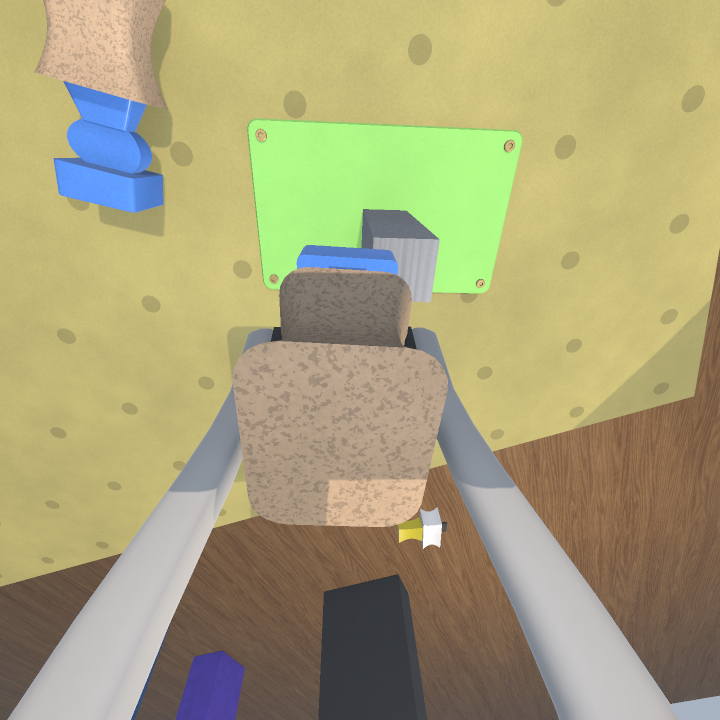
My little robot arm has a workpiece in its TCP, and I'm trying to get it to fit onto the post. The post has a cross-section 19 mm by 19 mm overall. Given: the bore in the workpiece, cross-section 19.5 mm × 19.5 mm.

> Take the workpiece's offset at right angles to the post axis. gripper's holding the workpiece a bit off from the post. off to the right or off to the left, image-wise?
to the left
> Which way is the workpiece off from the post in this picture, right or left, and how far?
Left, 17.9 mm
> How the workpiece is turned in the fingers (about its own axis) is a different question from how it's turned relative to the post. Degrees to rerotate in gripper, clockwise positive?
-3°
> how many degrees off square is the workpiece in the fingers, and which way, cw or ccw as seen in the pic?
3° cw
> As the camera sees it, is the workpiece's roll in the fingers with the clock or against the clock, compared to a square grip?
with the clock
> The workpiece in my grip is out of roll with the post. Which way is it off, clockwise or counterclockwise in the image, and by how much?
Clockwise, by 2°.
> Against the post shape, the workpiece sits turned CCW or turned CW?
CW
